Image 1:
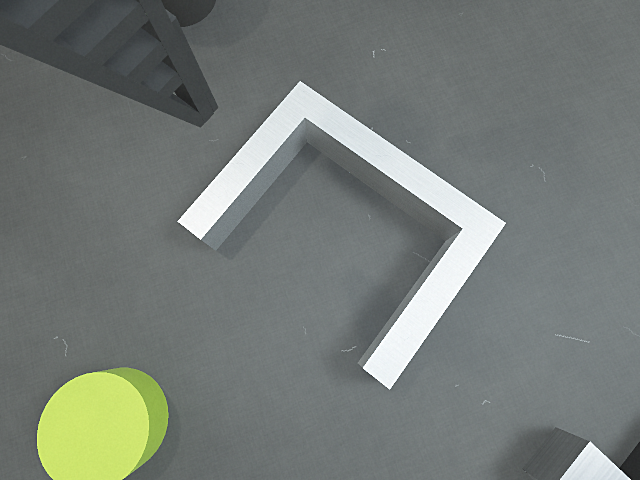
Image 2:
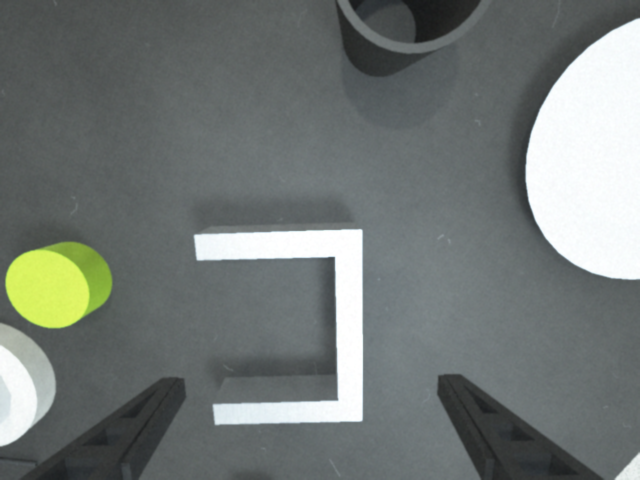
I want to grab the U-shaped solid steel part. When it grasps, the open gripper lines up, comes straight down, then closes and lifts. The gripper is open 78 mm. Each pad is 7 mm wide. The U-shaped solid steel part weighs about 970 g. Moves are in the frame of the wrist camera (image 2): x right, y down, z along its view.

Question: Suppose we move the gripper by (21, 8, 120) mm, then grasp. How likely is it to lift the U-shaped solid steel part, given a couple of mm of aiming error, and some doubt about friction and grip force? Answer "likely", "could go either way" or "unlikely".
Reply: likely

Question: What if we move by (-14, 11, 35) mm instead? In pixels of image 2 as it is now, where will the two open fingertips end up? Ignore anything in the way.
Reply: (186, 378) and (375, 375)
